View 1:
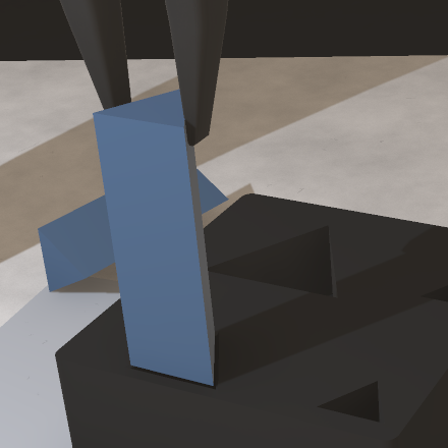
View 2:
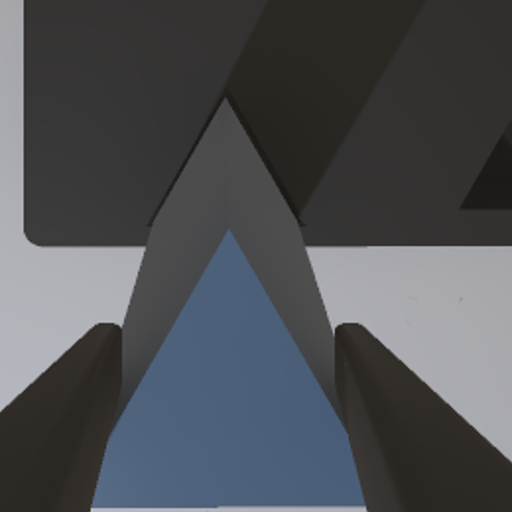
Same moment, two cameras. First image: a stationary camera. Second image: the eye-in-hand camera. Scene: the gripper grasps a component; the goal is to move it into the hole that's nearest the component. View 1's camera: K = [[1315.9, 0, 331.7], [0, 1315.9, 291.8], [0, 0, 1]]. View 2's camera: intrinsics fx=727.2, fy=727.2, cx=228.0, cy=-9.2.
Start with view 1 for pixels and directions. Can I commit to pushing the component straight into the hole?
Yes. It's lined up and straight, so slide it straight in.
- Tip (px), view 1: [186, 360]
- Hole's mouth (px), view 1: [187, 361]
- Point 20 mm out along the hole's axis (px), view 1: [181, 321]
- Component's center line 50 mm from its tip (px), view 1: [173, 256]
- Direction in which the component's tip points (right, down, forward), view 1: [0.05, 0.86, 0.50]
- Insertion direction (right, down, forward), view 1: [0.05, 0.86, 0.50]
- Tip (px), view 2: [225, 179]
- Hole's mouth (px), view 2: [227, 180]
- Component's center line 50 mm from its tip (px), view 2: [226, 240]
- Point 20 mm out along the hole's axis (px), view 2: [227, 200]
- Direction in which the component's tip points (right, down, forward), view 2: [-0.01, 0.00, 1.00]
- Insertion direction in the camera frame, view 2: [0.00, 0.00, 1.00]
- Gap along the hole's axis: 0.3 mm
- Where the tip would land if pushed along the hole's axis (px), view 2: [225, 179]
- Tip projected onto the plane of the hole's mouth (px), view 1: [186, 361]
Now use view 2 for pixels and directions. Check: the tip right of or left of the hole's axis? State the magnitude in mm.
Left, 0.5 mm
